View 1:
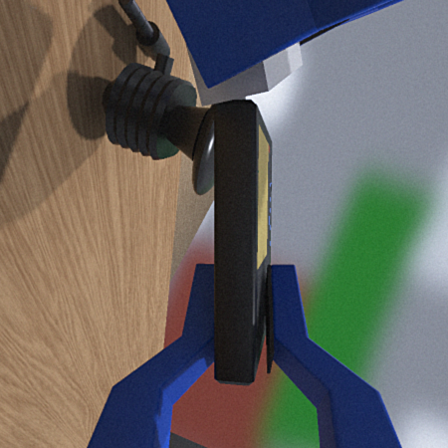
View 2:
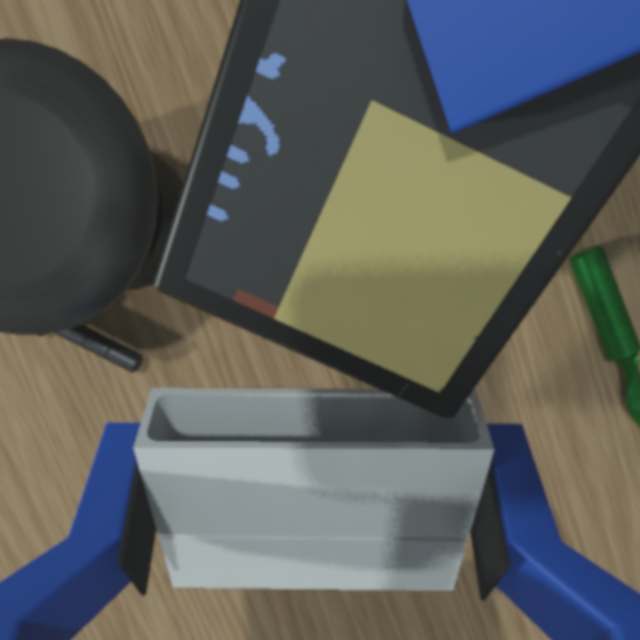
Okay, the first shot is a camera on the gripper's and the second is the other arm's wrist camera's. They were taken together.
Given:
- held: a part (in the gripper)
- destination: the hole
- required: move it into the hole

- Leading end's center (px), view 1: [249, 123]
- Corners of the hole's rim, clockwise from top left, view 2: [157, 393], [469, 394], [483, 443], [143, 441]
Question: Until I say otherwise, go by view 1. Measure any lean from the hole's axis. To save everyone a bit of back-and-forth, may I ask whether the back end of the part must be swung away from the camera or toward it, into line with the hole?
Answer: Away
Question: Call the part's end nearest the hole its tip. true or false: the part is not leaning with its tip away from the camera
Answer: false
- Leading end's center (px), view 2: [307, 346]
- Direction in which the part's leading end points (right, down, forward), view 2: [-0.38, 0.76, 0.52]
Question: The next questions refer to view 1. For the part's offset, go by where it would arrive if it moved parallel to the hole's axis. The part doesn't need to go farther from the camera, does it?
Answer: No, it doesn't.
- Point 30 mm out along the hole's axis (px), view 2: [312, 270]
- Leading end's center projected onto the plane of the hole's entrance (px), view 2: [307, 392]
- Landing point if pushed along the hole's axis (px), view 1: [241, 85]
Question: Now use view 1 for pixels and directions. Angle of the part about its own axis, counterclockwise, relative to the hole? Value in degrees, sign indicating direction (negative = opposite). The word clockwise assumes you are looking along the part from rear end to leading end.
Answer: -9
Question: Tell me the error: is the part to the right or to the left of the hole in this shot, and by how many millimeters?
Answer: To the left, 6.2 millimeters
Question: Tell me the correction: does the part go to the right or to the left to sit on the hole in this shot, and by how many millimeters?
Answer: To the right, 6.2 millimeters
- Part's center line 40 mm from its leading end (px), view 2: [418, 121]
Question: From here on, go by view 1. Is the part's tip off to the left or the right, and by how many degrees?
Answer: The right, 12°
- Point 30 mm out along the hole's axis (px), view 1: [282, 181]
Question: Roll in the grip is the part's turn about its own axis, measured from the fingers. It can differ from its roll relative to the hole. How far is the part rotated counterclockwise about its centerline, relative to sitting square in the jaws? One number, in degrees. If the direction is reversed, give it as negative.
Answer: 8
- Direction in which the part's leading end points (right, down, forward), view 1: [0.00, -1.00, -0.09]
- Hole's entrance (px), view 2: [312, 417]
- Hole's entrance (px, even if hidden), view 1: [263, 81]
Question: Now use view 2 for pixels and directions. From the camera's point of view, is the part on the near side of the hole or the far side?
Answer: The far side.
